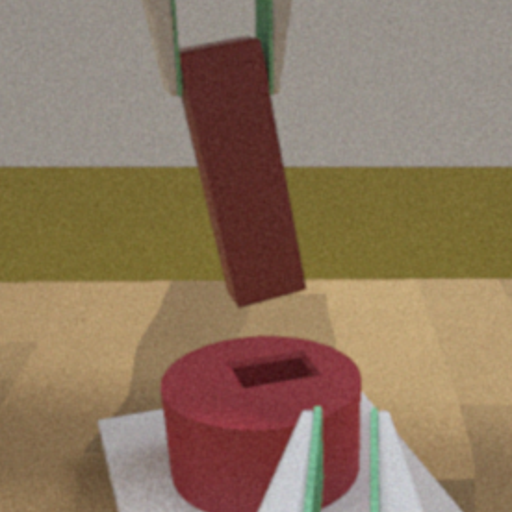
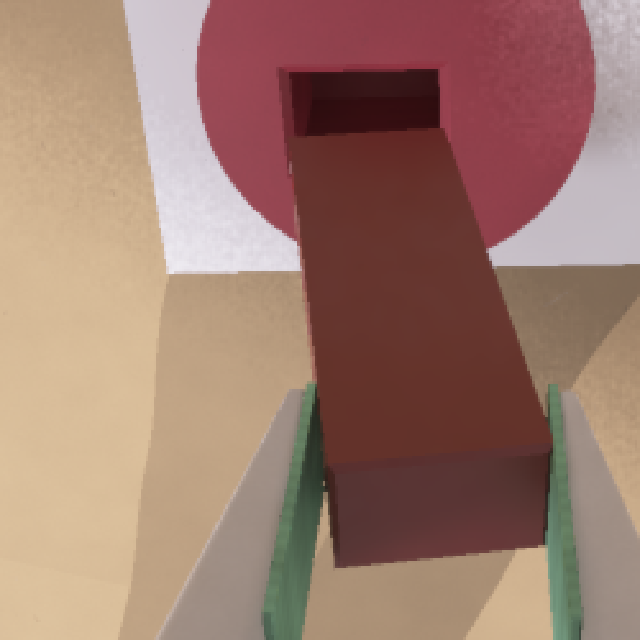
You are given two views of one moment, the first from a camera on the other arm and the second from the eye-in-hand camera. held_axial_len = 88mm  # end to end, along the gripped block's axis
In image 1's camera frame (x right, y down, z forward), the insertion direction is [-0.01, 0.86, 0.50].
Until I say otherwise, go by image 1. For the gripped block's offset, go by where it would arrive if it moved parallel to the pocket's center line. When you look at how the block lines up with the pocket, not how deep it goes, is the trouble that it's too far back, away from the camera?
No
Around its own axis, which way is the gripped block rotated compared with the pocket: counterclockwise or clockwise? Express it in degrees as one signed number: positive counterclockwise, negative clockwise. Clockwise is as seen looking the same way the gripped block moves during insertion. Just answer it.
-1.1
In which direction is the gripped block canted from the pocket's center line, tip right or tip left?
Right
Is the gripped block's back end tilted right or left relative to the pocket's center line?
Left
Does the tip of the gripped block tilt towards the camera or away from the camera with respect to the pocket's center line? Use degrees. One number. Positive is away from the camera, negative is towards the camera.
-1.1
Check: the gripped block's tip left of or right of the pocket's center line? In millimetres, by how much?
Left, 1 mm
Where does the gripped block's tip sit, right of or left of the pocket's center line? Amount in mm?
Left, 1 mm
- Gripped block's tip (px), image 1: [267, 293]
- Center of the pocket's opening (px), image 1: [273, 368]
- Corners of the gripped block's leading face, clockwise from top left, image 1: [230, 295], [292, 278], [304, 290], [240, 308]
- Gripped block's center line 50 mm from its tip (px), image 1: [239, 161]
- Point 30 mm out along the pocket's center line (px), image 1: [270, 300]
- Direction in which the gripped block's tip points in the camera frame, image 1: [0.14, 0.86, 0.50]
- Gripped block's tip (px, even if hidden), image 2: [368, 174]
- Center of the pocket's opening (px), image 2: [366, 122]
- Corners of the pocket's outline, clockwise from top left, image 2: [288, 75], [439, 72], [441, 166], [297, 169]
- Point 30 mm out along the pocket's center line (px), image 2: [358, 184]
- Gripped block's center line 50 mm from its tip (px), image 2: [403, 333]
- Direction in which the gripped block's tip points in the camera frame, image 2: [-0.15, -0.60, 0.79]
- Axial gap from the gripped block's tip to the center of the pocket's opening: 35 mm
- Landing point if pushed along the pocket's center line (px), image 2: [376, 102]
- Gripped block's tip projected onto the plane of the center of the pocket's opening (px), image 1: [270, 374]
